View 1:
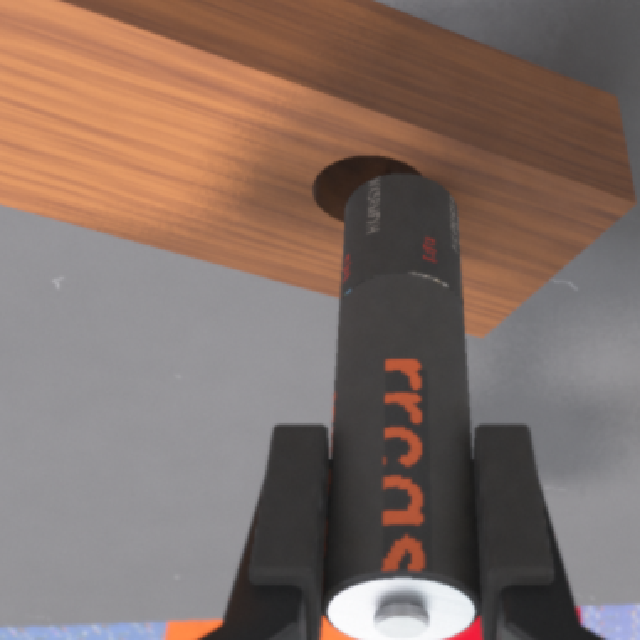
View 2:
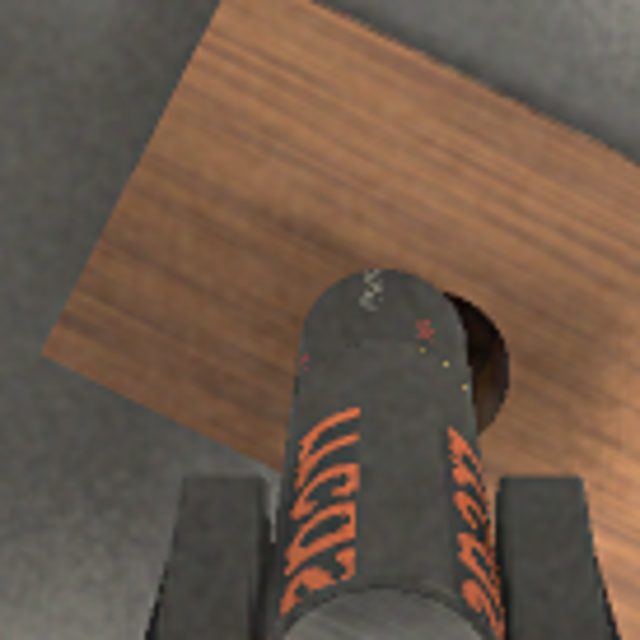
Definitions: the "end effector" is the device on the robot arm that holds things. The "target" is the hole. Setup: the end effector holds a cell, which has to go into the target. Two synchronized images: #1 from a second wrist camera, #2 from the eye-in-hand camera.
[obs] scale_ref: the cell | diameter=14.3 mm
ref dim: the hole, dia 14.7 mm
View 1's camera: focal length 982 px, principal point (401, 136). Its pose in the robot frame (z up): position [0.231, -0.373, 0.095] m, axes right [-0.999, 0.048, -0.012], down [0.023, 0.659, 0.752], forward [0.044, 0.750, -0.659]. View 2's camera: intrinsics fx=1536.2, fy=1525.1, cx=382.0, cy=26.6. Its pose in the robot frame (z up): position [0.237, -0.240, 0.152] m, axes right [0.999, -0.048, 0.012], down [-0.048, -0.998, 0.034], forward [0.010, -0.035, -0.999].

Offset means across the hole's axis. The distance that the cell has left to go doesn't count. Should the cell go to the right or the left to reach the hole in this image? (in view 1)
The left

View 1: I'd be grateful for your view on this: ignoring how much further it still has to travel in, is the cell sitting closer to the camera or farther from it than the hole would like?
farther

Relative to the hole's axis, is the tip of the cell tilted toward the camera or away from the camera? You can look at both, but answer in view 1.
away

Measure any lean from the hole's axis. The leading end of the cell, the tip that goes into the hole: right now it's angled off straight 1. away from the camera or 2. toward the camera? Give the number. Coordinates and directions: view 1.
1
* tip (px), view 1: (401, 212)
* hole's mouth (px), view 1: (370, 192)
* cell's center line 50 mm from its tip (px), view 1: (401, 613)
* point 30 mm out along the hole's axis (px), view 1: (361, 417)
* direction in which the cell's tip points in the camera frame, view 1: [0.00, -0.65, 0.76]
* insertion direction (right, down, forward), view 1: [0.01, -0.75, 0.66]
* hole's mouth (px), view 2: (426, 372)
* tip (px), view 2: (382, 345)
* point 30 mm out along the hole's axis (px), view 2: (444, 486)
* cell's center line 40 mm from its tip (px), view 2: (382, 596)
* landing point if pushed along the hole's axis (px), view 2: (382, 342)
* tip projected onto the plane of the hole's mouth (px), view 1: (401, 206)

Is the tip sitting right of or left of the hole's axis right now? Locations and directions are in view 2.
left

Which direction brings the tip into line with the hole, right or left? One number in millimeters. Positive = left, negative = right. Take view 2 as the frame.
-3.9
